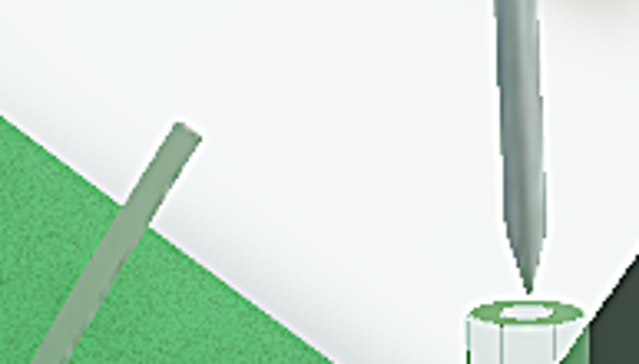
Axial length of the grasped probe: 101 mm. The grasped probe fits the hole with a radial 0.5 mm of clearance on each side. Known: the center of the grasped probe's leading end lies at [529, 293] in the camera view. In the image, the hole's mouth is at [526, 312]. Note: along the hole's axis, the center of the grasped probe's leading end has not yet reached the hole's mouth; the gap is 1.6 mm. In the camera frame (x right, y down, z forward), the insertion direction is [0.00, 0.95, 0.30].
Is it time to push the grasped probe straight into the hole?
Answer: No. Tilt the grasped probe's back end 2° right, pivoting on its tip. Then push it straight in.
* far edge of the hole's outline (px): [526, 306]
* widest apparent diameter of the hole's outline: 54 px
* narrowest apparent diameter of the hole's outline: 13 px
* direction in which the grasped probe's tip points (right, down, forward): [0.04, 0.96, 0.29]
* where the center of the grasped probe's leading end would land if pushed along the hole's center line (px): [529, 311]
